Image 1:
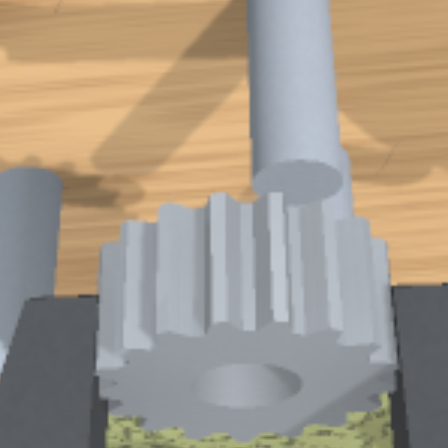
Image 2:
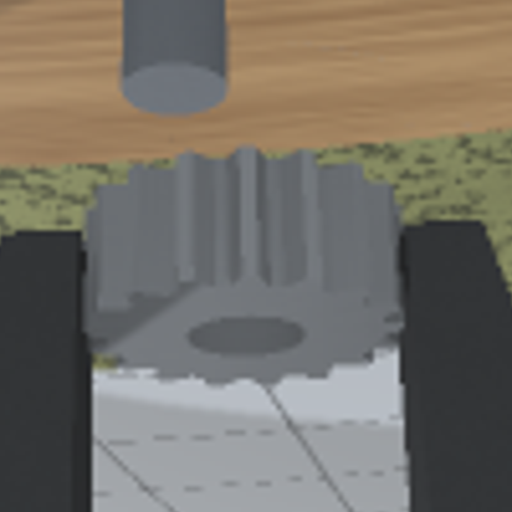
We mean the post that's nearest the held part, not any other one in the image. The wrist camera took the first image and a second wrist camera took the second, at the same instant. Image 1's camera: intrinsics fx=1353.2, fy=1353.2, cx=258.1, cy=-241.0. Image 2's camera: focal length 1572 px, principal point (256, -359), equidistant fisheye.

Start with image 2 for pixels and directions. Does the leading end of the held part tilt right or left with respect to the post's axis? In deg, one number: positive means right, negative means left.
0

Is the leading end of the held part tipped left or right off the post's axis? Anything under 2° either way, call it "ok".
ok

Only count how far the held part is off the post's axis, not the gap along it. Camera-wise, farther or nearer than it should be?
Farther

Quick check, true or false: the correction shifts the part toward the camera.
True

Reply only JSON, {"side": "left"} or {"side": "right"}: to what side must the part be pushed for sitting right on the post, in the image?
{"side": "left"}

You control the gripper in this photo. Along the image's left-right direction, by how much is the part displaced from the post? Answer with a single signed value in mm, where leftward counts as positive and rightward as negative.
-5.2 mm

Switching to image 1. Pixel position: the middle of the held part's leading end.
(243, 262)

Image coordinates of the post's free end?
(297, 183)

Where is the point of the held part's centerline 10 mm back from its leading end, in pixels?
(246, 384)

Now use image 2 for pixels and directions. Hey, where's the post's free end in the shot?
(174, 90)

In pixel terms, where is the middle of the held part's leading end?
(243, 216)

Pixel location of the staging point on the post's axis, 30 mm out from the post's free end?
(176, 455)

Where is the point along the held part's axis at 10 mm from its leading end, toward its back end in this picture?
(246, 335)

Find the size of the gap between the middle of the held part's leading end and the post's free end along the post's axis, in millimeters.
9.3 mm

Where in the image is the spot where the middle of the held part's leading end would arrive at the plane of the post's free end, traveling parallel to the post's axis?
(240, 113)

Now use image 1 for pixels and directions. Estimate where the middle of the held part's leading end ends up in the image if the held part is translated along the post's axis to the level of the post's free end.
(241, 161)
